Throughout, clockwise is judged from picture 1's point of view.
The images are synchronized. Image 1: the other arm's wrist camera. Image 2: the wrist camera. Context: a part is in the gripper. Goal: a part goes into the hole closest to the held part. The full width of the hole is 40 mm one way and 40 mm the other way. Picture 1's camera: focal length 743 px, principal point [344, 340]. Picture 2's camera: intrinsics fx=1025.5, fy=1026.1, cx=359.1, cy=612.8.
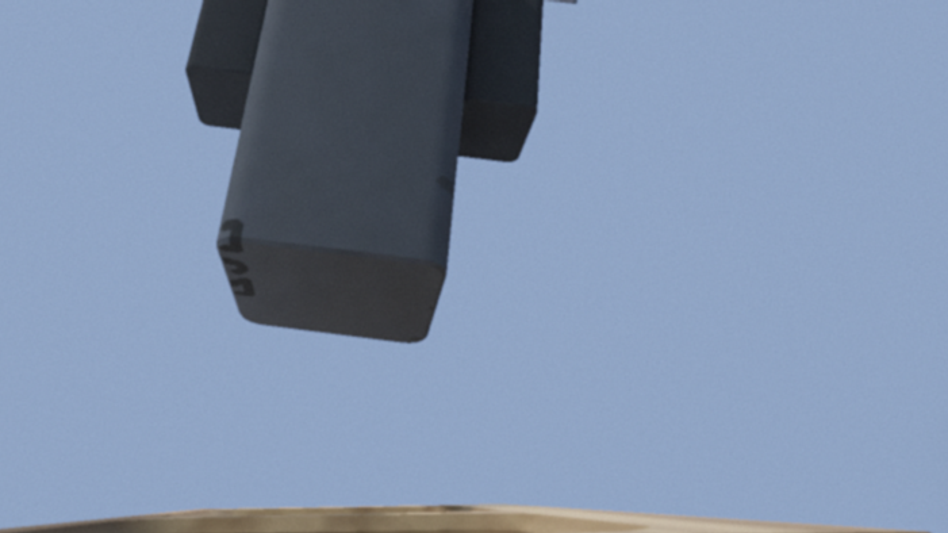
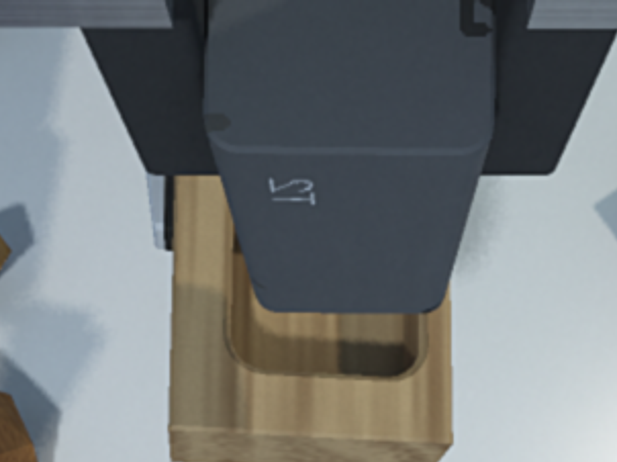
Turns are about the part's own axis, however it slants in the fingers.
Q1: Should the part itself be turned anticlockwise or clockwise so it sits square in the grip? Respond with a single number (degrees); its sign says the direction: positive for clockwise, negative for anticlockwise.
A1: 1
